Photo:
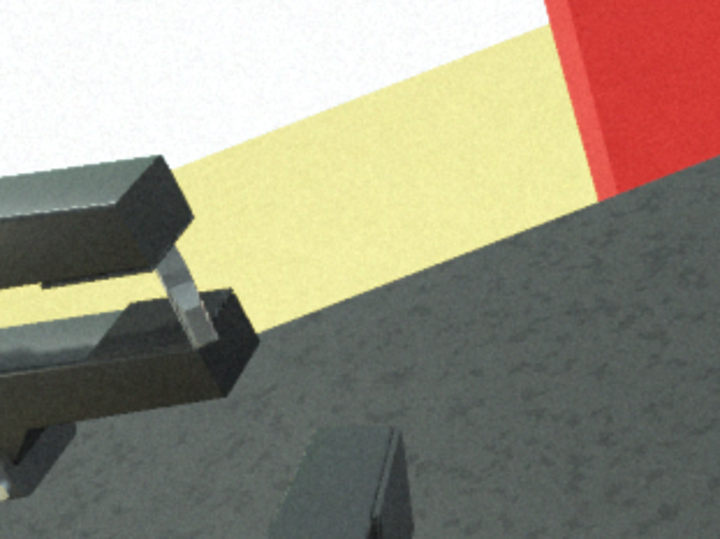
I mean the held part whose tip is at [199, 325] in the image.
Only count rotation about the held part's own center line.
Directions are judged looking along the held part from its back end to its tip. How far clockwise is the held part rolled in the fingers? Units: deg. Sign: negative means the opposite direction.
-5
